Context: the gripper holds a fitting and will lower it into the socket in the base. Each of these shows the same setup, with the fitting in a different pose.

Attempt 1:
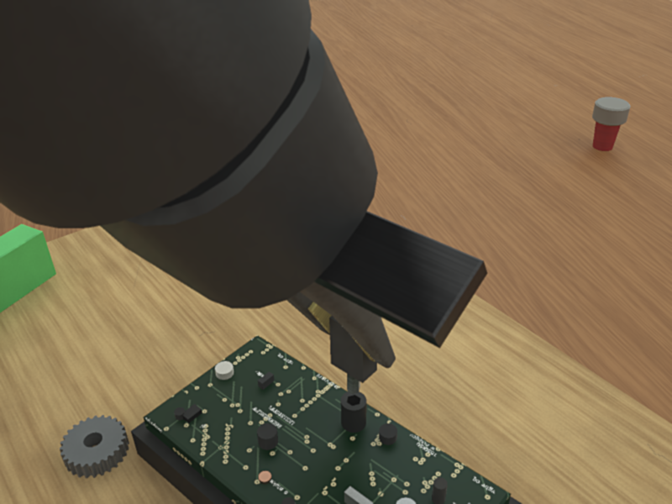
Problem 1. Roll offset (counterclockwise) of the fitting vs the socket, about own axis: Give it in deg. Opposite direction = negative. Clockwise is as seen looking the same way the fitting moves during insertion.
0
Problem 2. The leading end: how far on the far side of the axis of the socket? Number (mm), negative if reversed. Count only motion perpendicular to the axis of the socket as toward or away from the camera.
0.0
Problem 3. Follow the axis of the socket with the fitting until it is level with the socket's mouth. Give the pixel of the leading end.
(353, 400)
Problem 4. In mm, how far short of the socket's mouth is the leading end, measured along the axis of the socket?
5.8 mm

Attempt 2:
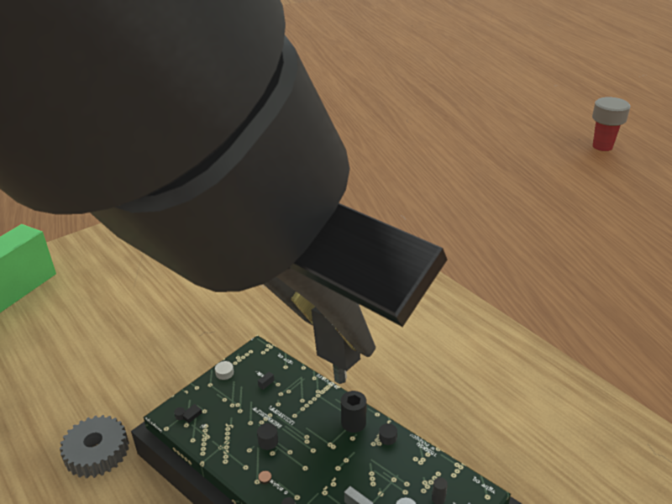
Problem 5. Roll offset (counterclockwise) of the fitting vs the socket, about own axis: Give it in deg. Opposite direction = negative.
0
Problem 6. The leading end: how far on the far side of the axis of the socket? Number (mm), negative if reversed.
9.7
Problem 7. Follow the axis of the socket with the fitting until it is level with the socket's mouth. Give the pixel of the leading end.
(340, 380)
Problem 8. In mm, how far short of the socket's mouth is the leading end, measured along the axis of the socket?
0.5 mm

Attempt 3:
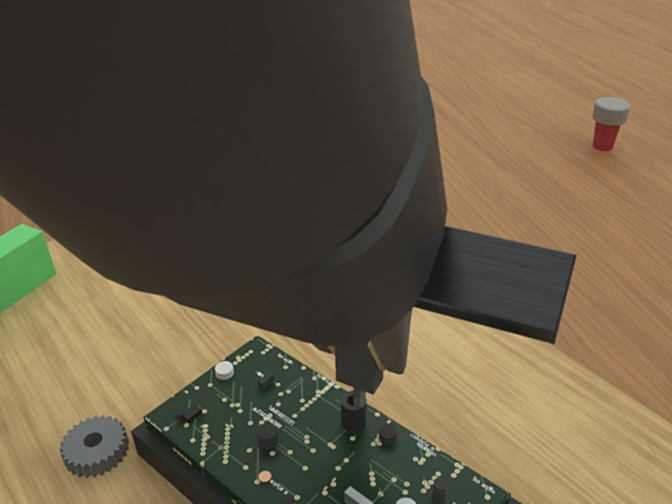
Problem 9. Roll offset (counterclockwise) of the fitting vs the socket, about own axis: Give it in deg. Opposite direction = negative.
13
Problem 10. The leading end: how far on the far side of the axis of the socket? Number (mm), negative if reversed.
-3.2
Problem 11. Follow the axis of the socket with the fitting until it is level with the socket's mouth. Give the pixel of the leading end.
(359, 407)
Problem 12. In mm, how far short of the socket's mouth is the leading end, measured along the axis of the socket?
2.6 mm

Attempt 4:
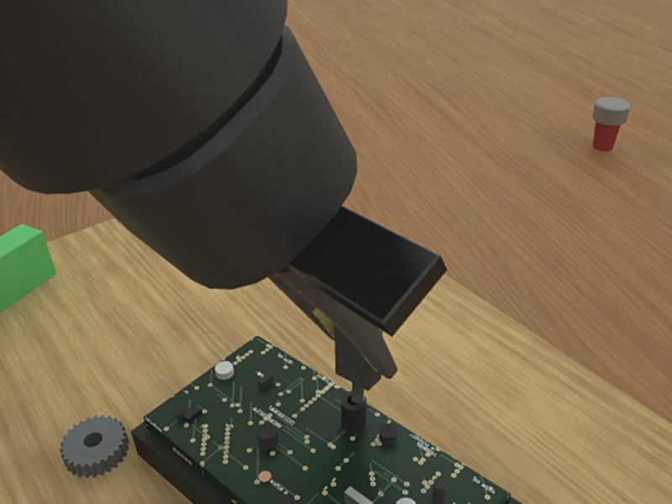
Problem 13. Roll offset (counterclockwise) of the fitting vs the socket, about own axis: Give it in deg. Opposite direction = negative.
2
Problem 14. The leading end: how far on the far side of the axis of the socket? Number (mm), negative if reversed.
0.4
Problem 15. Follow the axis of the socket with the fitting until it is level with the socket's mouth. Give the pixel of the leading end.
(358, 399)
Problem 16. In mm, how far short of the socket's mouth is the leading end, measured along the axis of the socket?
0.3 mm
